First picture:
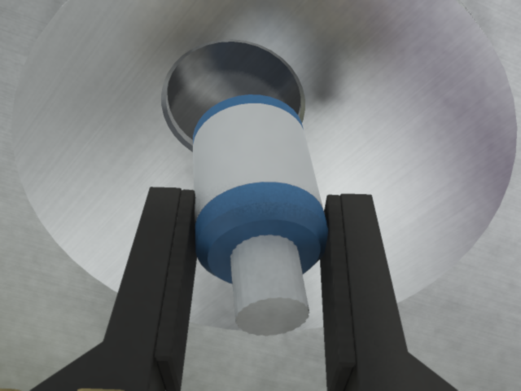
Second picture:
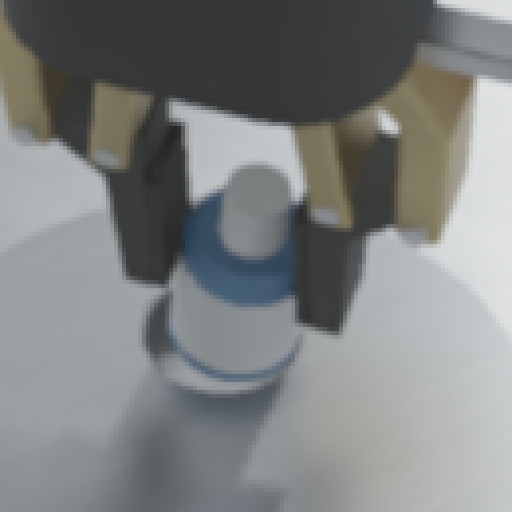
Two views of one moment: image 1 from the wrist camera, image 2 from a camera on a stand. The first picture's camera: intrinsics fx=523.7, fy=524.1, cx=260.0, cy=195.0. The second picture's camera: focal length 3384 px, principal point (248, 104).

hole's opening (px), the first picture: (233, 107)
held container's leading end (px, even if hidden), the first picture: (247, 134)
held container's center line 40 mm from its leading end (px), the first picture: (269, 293)
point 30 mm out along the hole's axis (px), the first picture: (222, 199)
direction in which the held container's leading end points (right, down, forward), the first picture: [-0.10, -0.73, 0.67]
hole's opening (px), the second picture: (222, 328)
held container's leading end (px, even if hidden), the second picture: (232, 334)
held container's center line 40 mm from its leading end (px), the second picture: (256, 205)
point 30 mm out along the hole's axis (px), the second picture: (225, 215)
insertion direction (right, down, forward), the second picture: [-0.02, 0.72, 0.69]
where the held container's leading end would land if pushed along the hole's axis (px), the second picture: (232, 348)
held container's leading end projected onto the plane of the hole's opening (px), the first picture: (248, 124)

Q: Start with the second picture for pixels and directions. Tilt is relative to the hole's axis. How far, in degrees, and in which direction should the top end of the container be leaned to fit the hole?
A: 5° to the left

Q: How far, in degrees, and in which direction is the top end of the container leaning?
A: 5° to the right

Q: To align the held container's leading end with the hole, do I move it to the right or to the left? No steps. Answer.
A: left

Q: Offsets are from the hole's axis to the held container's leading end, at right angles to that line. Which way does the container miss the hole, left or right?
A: right

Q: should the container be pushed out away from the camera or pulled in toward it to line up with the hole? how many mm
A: pushed out away from the camera, 5 mm

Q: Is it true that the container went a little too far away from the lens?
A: No

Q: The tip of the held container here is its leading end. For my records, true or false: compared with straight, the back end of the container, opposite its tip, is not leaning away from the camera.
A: True
